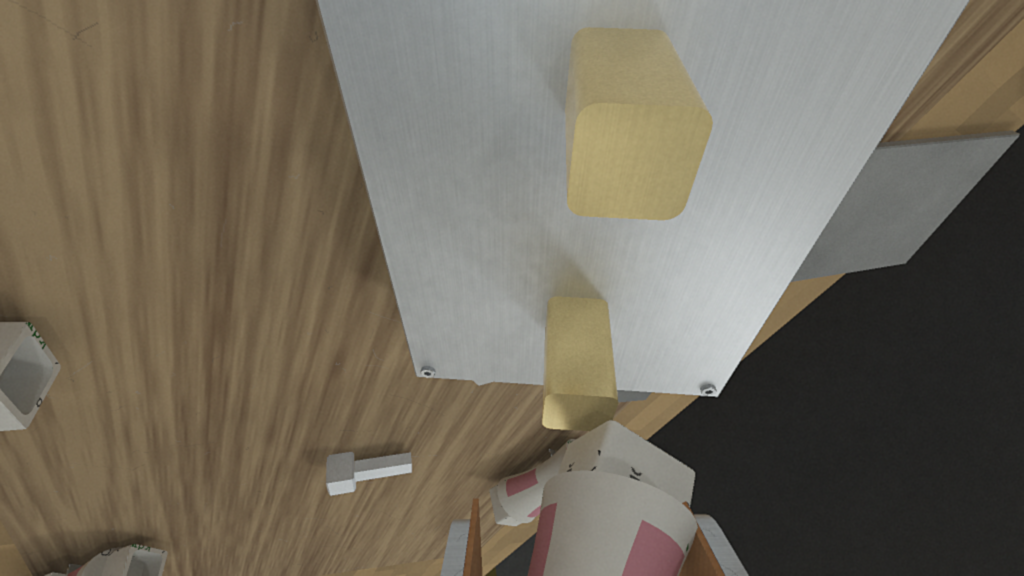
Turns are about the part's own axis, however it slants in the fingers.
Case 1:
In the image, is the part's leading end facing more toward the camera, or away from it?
away

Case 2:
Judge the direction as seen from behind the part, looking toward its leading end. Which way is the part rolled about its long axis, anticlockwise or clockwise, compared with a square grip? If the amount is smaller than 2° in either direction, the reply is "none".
clockwise

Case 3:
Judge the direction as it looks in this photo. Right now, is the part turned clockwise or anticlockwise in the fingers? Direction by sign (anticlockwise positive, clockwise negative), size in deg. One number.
-24

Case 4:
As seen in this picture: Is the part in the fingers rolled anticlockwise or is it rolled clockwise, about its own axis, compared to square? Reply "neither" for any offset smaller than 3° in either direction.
clockwise
